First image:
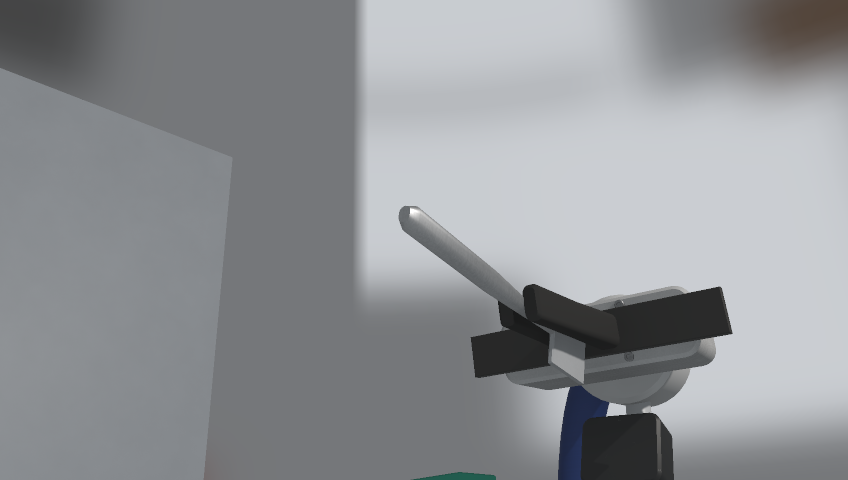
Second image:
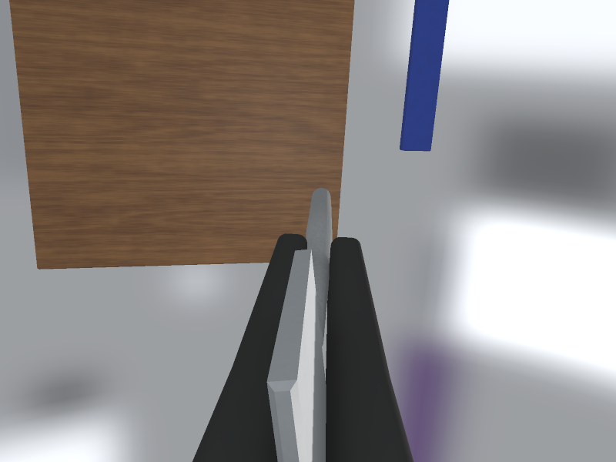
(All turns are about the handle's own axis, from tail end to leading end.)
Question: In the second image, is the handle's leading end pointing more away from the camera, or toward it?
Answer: Away

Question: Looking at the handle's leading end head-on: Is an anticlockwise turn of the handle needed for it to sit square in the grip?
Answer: Yes

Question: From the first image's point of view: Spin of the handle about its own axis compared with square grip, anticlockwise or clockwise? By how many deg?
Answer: Clockwise, 9°

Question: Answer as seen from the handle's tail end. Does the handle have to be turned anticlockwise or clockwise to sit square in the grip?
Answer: Clockwise

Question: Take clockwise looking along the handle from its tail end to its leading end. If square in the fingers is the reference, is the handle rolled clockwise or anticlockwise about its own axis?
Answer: Anticlockwise
